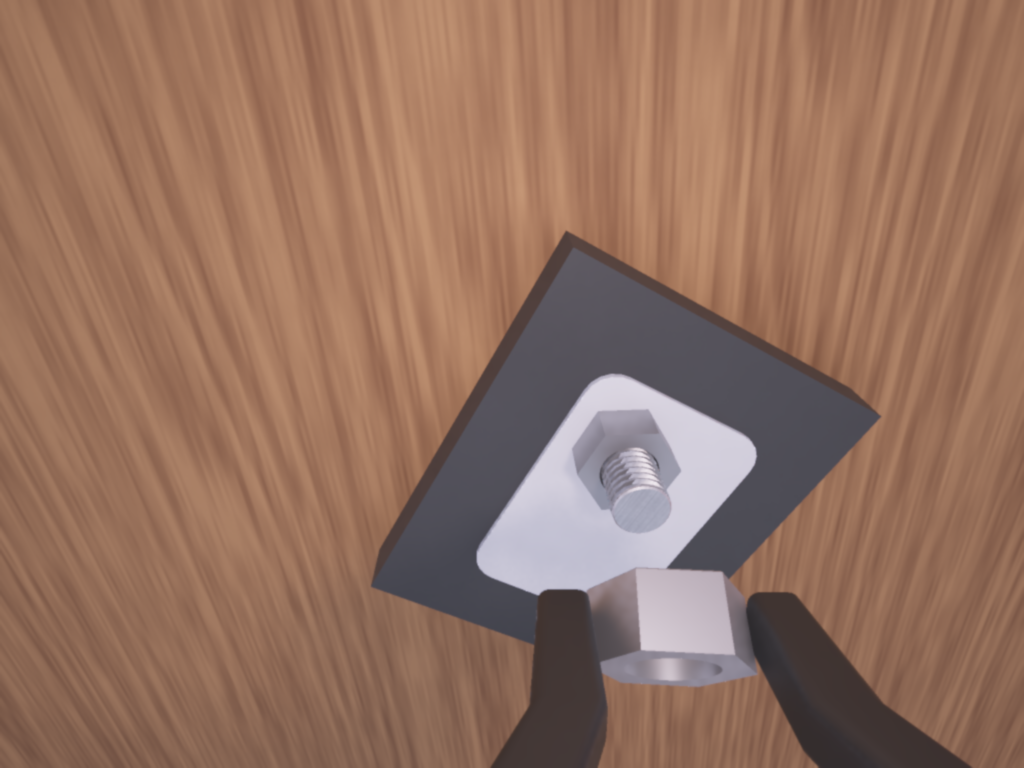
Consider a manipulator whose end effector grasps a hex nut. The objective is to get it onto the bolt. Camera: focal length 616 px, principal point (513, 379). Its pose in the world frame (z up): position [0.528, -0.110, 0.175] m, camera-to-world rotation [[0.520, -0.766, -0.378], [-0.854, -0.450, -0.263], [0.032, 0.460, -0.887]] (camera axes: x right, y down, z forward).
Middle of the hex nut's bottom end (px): (665, 592)
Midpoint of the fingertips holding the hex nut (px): (666, 615)
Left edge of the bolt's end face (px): (615, 519)
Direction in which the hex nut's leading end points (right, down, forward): [0.05, -0.80, 0.60]
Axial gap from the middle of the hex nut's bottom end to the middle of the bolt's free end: 40.3 mm
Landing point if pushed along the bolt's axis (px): (624, 467)
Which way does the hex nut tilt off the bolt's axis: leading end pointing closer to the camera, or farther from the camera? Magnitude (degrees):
Closer, 23°
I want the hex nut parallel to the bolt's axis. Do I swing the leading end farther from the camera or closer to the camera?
Farther
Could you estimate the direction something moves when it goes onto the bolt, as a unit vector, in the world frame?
[0.00, 0.00, -1.00]
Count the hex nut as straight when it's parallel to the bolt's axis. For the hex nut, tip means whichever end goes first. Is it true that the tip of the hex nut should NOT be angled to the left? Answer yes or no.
no
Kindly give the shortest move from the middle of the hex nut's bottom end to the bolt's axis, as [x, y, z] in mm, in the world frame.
[-8.9, -12.2, 0.0]
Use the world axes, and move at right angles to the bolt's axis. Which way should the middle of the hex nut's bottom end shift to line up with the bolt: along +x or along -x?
-x
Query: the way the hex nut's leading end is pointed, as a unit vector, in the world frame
[0.41, 0.16, -0.90]
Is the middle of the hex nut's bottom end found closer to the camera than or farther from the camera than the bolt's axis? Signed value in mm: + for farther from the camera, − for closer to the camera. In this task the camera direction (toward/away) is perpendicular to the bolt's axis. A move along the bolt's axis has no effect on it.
-15.1
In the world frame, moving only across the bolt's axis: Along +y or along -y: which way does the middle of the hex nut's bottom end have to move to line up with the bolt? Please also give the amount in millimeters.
-y, 12.2 mm
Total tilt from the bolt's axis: 26°
